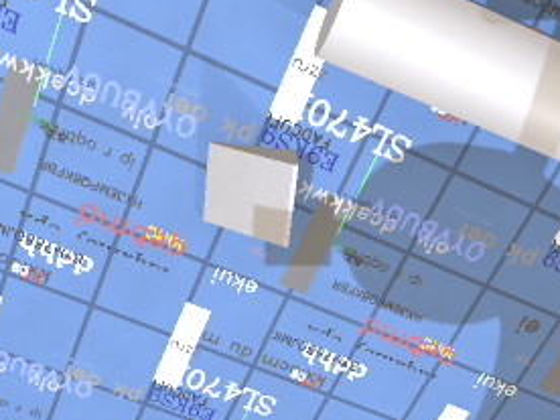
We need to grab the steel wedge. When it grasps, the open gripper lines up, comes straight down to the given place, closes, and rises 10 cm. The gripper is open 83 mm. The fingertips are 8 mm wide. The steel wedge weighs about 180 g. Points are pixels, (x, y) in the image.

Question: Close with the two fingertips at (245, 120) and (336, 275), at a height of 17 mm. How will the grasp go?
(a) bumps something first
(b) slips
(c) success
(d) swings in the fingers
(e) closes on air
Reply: b
